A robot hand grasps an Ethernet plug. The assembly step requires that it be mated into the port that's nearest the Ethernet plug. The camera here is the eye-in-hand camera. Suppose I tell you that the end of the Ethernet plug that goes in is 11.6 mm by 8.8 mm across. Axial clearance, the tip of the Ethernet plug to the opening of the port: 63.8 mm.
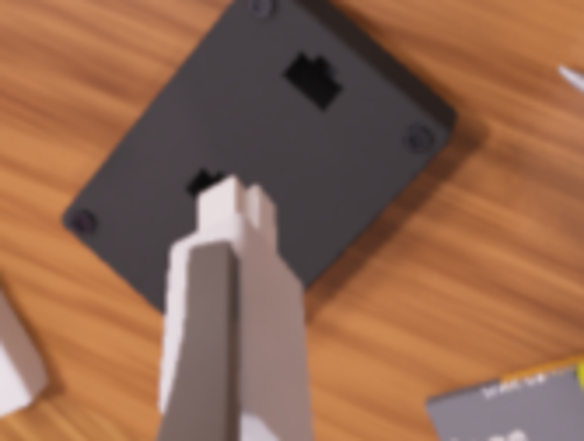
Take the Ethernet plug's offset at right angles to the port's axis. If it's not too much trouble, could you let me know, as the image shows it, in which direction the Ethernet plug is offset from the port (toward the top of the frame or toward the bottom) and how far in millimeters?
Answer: Toward the bottom of the frame, 4.1 mm

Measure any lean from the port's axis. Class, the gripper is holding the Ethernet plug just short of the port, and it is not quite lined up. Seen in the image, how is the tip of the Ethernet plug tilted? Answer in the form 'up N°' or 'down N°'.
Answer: up 13°

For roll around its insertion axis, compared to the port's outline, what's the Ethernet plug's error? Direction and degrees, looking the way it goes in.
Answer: Clockwise 21°

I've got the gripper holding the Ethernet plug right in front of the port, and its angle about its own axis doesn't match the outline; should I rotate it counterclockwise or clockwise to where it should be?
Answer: Rotate it 21° counterclockwise.

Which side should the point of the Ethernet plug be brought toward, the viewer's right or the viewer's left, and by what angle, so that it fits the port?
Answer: The viewer's right, 17°
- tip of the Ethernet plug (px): x=237, y=210
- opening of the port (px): x=312, y=81
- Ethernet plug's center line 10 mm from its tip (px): x=237, y=248
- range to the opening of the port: 24.1 cm
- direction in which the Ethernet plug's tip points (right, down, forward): [0.00, -0.46, 0.89]
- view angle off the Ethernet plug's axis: 35°
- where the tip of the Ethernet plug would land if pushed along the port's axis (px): x=323, y=101
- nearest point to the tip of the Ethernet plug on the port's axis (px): x=222, y=184
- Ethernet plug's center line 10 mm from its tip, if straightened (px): x=218, y=233
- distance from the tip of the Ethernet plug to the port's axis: 4.8 mm
